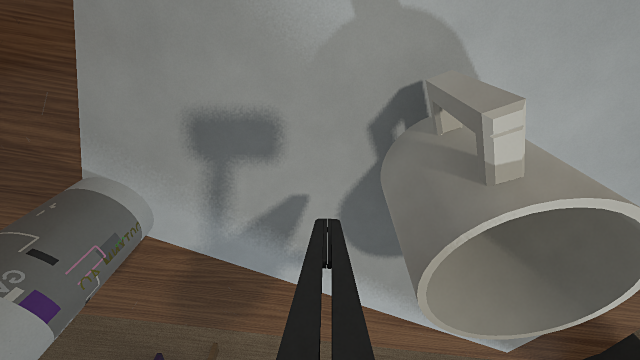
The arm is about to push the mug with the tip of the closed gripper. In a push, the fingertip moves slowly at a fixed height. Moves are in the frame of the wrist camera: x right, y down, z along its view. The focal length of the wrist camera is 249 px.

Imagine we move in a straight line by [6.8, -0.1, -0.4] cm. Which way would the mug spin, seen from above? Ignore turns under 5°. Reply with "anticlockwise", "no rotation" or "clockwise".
no rotation

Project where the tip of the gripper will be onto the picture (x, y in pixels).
[472, 220]

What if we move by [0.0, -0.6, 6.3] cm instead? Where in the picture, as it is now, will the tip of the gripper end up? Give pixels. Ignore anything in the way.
[325, 199]

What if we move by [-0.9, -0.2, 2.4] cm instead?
[311, 210]

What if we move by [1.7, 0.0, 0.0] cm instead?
[363, 222]

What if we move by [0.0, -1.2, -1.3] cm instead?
[328, 198]
